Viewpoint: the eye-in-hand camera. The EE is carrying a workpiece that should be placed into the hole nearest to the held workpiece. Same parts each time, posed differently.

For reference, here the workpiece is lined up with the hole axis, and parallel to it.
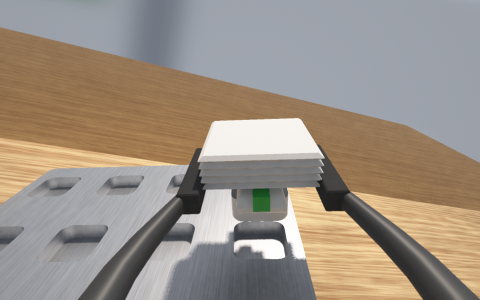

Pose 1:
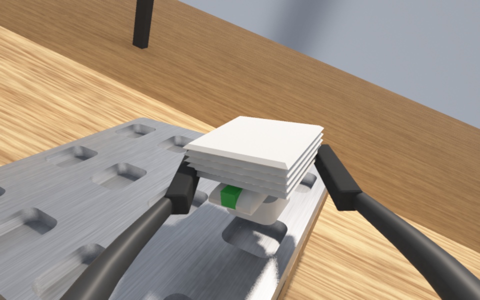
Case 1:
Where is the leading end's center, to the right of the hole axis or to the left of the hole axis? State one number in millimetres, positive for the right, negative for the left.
0
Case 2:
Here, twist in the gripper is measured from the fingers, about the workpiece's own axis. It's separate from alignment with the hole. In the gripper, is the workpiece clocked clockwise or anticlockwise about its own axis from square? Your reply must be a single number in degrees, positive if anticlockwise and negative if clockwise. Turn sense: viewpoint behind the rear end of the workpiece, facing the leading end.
-29
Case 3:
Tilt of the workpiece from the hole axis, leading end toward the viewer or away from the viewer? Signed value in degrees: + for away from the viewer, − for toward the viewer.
-2
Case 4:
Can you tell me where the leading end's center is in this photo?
(258, 205)

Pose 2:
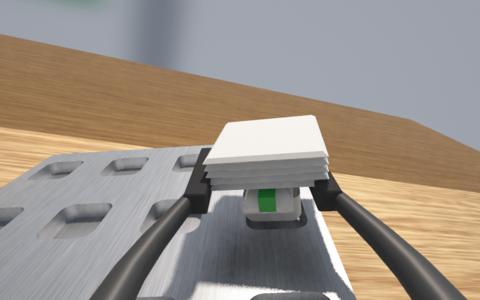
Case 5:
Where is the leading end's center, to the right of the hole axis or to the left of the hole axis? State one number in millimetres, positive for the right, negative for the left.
0
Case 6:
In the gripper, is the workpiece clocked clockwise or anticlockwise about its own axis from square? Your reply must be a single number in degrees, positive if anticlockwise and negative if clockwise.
-7
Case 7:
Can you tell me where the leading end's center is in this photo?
(274, 205)

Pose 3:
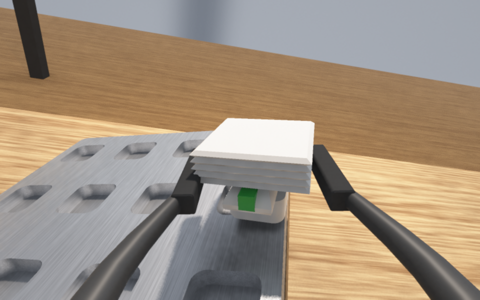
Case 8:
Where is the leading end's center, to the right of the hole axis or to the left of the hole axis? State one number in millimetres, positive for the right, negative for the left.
+6
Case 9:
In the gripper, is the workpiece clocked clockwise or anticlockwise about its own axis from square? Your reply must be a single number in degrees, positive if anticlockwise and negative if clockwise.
-14
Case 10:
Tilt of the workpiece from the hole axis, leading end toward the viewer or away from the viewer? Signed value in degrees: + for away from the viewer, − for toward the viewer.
-4
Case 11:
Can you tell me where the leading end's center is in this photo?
(260, 205)

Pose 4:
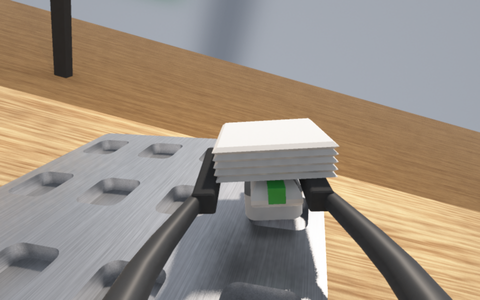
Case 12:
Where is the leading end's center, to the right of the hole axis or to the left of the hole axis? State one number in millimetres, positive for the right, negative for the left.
-3
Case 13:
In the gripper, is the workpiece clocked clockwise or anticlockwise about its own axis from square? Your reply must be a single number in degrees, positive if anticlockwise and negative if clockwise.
0
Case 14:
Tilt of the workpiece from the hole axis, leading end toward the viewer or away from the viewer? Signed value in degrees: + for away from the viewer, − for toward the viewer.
-5
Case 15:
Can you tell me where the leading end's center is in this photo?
(272, 206)

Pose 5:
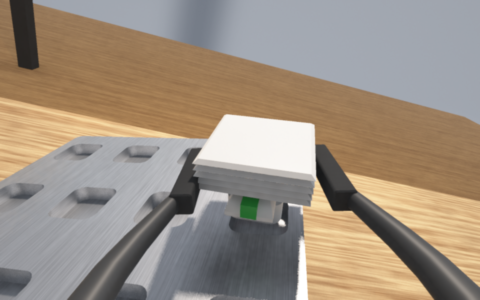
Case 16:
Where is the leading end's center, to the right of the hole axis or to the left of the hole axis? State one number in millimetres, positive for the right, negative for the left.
-1
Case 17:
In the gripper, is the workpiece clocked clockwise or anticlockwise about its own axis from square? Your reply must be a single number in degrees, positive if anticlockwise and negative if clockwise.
-12
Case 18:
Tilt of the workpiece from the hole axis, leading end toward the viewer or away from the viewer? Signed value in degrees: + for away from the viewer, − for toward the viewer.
+5
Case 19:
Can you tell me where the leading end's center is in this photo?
(256, 203)

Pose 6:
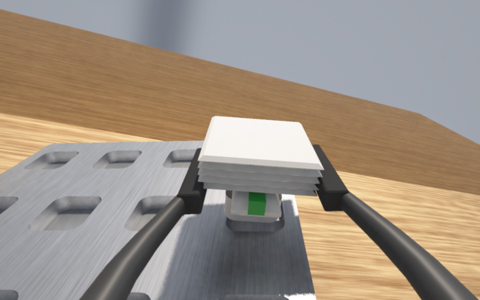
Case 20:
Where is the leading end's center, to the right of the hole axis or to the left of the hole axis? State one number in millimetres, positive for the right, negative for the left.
-2
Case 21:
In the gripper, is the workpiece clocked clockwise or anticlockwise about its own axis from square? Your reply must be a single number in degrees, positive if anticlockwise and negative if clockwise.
0
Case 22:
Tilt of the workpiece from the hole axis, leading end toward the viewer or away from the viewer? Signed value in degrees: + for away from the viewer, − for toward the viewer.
0
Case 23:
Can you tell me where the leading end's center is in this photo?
(251, 205)

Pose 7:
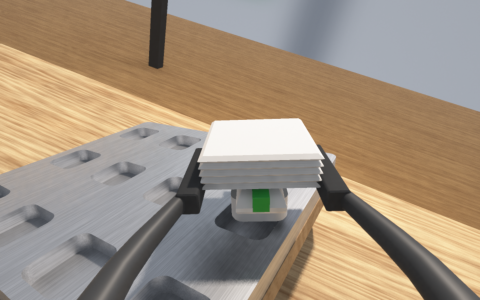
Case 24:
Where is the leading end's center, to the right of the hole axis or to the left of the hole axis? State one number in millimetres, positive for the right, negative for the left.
+4
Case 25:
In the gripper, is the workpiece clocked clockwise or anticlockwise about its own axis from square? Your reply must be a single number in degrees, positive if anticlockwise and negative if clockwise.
0
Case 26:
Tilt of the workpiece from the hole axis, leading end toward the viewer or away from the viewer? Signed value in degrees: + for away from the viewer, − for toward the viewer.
0
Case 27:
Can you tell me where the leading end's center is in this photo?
(258, 205)
